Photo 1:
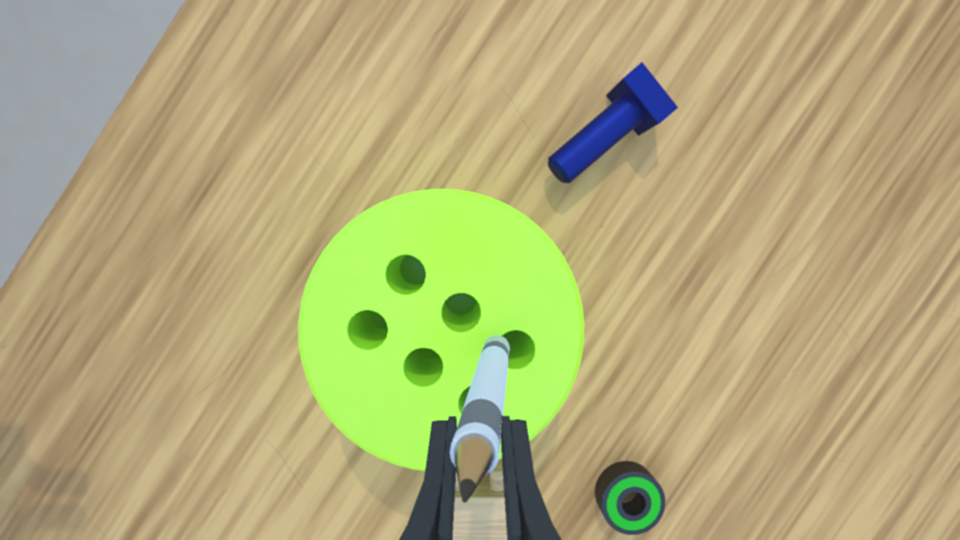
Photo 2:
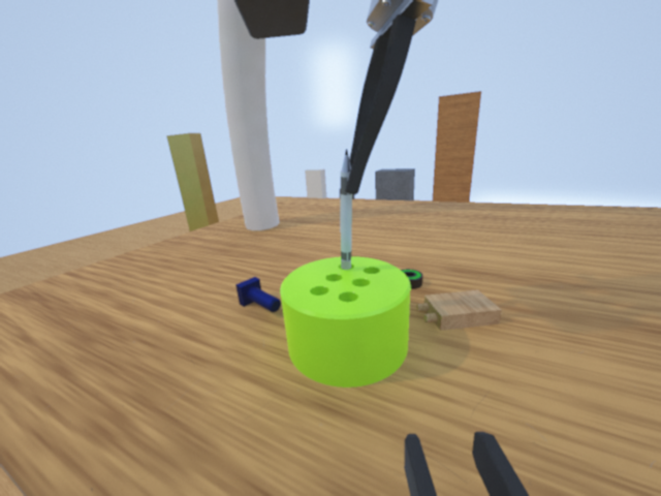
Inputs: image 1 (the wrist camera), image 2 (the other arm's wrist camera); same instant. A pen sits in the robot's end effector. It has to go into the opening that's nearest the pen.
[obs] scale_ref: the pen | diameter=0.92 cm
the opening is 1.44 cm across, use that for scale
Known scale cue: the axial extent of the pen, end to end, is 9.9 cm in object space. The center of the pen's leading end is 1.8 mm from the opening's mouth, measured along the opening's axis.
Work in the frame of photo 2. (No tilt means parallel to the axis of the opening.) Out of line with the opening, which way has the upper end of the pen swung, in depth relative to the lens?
Toward the lens

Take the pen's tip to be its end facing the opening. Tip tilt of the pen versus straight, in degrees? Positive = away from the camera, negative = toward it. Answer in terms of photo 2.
+7°

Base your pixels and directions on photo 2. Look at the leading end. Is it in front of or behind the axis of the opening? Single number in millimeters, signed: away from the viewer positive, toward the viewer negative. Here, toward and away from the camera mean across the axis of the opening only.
-7.2

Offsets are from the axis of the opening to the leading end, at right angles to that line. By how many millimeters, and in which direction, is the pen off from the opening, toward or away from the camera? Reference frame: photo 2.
7.2 mm toward the camera

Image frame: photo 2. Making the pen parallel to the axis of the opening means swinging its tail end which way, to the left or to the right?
Left

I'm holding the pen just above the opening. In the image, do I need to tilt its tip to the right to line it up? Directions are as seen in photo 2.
Yes
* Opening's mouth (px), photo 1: (515, 349)
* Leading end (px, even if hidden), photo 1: (496, 347)
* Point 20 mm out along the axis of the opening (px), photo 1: (523, 363)
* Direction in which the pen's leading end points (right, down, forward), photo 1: [0.08, -0.08, 0.99]
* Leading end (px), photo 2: (346, 267)
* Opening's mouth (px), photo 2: (346, 266)
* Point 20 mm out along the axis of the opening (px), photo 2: (345, 245)
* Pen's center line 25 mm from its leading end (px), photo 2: (346, 242)
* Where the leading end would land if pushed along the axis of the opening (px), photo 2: (346, 269)
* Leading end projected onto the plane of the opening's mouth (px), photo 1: (496, 346)

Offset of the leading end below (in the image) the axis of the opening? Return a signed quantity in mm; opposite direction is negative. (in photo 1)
-1.5

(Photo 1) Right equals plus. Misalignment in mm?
-7.1 mm

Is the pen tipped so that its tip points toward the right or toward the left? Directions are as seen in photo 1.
Its tip points toward the right.
